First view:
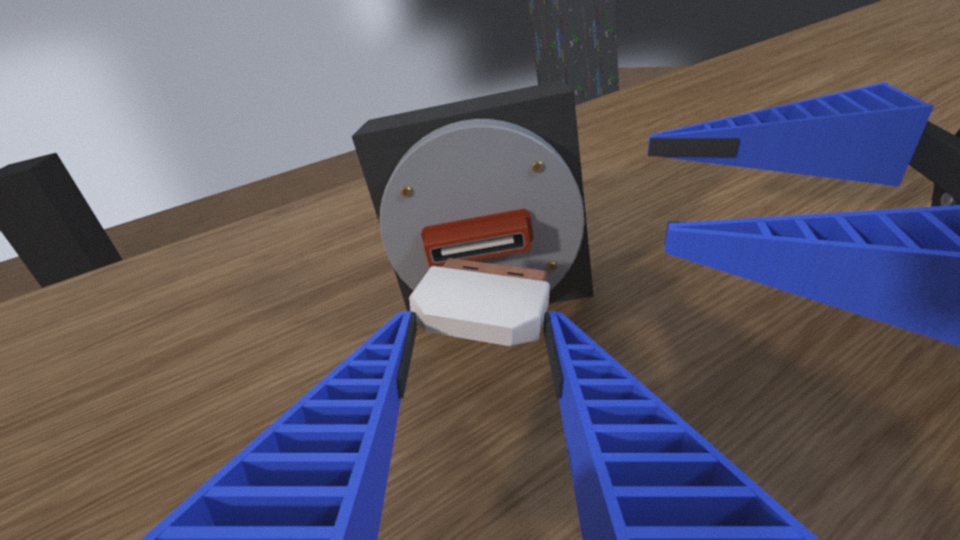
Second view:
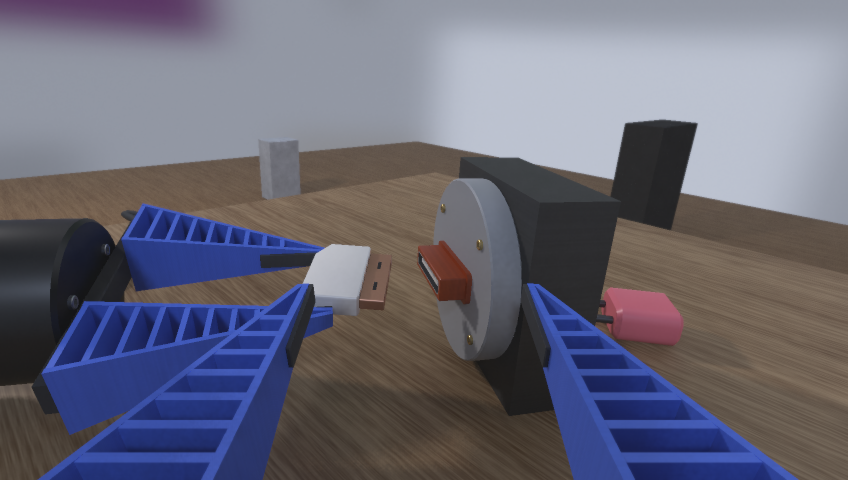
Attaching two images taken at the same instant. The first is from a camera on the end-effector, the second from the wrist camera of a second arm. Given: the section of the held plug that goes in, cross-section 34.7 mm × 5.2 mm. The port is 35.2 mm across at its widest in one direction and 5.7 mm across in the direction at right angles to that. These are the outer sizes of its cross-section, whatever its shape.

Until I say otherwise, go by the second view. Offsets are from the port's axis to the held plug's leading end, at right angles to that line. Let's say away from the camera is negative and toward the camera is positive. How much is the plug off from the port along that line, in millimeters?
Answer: +5.6 mm
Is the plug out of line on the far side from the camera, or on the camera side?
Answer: On the camera side, 5.6 mm.
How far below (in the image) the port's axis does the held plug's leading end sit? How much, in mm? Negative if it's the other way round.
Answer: 3.2
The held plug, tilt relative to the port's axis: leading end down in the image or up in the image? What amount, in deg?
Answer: Down, 7.4°
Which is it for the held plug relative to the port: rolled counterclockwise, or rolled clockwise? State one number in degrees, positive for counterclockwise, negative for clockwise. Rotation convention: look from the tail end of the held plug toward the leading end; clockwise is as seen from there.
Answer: -11.1
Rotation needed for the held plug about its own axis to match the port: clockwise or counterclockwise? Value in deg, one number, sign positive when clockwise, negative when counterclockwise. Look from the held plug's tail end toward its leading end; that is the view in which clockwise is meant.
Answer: -11.1
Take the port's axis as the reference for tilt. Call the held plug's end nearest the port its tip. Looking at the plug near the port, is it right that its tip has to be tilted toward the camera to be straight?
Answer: No
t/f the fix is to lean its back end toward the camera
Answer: true
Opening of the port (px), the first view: x=477, y=248
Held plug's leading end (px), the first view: x=495, y=270
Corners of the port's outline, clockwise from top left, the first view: x=430, y=249, x=522, y=233, x=524, y=246, x=433, y=262
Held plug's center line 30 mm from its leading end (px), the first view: x=471, y=321
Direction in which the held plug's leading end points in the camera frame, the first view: [0.27, -0.49, 0.83]
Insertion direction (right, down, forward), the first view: [0.00, -0.48, 0.88]
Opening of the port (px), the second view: x=427, y=271
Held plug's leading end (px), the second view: x=388, y=280
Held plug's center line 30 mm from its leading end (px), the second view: x=319, y=275
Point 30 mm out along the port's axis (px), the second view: x=361, y=274
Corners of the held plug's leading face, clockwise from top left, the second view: x=392, y=254, x=391, y=263, x=383, y=311, x=384, y=301
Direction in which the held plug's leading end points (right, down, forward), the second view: [1.00, 0.07, -0.01]
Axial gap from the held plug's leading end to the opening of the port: 19.2 mm
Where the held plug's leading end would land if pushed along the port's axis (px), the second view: x=431, y=278
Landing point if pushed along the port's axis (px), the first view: x=494, y=246
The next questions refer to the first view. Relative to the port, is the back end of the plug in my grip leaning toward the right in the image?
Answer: No
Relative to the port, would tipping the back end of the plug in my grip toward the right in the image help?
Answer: Yes
